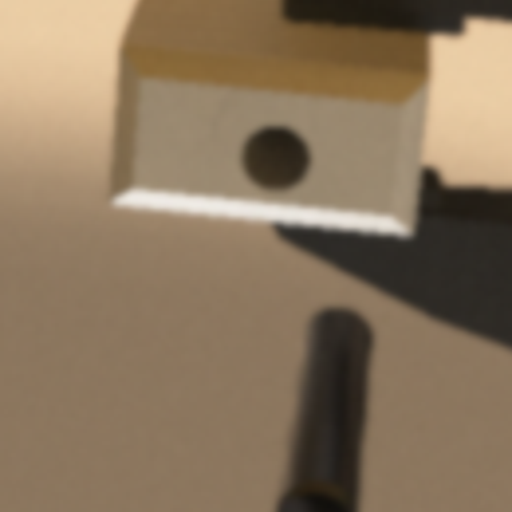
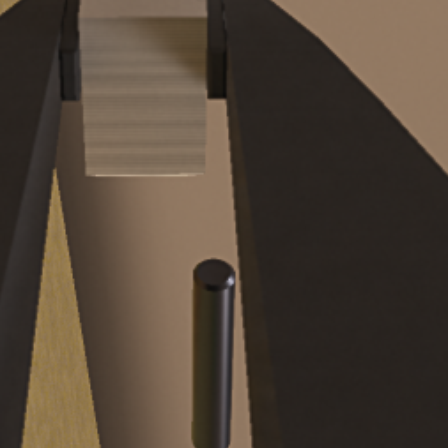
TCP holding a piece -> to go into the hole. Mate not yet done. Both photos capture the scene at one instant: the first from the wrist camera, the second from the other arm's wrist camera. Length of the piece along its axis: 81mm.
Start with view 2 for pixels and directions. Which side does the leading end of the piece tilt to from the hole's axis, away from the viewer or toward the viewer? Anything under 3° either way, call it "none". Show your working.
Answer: Leading end at (214, 271)
30 mm back along its center line: (211, 413)
If it were straight, that would be at (212, 416)
The difference has a component of 2.6 px away from the viewer
At about 5.58 px/mm, that's 2.6 / 5.58 = 0.5 mm
Its tail end leans asin(0.5 / 30) = 1° that way, so its leading end points toward the viewer
Answer: none
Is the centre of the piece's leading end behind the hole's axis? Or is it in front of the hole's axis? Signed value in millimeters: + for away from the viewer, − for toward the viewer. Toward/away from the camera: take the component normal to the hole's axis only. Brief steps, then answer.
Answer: View 2: leading end at (214, 271), hole at (153, 123)
View 1: leading end at (338, 337), hole at (275, 158)
Let g be the gap along the axis, d the offset away from view 2's camera, and s the offset to the right in view 2
s ≈ 8.6 mm
In view 2 it looks 21.1 mm out along the axis: 0.78 g - 0.62 d + 0.02 s = 21.1
In view 1 it looks 7.7 mm across the axis (right is positive): -1.0 d + 0.08 s = 7.7
Solving: g = 21.3 mm, d = -7.0 mm
Answer: -7.0
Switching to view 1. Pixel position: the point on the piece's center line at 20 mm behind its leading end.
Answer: (327, 431)
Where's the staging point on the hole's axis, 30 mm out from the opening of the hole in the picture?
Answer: (257, 273)
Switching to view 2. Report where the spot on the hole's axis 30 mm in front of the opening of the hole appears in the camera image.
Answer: (156, 280)
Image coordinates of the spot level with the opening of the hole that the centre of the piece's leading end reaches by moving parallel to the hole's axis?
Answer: (215, 156)
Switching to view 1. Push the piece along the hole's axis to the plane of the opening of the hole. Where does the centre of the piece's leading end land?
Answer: (344, 252)
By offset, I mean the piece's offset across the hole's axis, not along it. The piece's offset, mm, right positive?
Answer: 7.3 mm
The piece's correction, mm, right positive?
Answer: -7.3 mm
